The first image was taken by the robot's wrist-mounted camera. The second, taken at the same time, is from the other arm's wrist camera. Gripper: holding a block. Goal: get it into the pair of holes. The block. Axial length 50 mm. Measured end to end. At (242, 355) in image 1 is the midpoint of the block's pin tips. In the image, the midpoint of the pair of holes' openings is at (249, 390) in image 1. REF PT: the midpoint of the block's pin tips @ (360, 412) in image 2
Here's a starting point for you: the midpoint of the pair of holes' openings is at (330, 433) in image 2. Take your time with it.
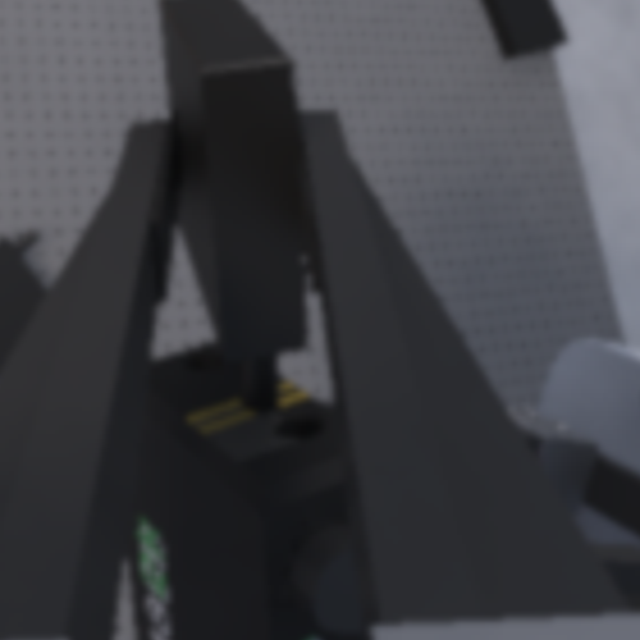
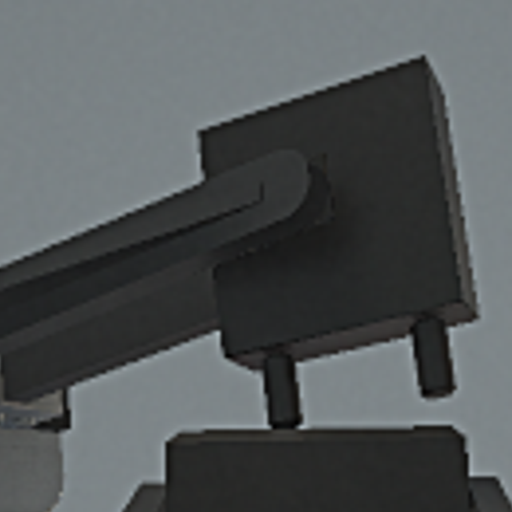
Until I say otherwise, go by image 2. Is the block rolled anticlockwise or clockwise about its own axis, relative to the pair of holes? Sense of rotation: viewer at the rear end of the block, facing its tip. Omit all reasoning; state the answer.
Clockwise
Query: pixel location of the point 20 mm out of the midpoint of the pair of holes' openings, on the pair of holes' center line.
(328, 305)
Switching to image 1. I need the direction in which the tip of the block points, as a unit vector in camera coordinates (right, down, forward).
[0.07, 0.94, 0.32]
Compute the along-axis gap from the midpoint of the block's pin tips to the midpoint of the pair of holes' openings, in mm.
2.9 mm
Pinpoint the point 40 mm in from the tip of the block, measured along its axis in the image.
(222, 94)
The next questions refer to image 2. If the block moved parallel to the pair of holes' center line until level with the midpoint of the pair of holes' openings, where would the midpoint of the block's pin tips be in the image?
(360, 431)
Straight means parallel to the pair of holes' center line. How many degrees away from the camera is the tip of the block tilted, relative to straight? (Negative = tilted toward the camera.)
-3.6°
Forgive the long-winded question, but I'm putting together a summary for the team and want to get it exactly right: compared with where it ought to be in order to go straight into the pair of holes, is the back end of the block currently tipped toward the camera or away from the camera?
Away
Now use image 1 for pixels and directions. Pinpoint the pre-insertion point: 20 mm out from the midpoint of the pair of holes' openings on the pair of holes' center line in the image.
(239, 255)
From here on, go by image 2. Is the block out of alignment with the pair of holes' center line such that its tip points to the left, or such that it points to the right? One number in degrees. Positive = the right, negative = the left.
6.3
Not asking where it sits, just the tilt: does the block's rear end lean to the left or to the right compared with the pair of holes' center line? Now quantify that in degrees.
Left, 6.3°
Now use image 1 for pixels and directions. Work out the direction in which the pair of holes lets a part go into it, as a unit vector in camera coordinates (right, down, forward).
[0.07, 0.98, 0.20]
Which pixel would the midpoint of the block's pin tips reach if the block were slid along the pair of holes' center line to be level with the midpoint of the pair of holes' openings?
(244, 374)
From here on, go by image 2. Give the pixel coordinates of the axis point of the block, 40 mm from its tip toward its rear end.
(327, 166)
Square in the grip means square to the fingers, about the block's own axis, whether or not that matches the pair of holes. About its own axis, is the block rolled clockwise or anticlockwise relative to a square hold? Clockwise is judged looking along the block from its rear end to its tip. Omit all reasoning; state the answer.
Anticlockwise
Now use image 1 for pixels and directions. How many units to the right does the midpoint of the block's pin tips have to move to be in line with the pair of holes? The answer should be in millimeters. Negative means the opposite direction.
0.6
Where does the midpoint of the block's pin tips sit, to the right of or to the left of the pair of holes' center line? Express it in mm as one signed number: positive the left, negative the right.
0.6
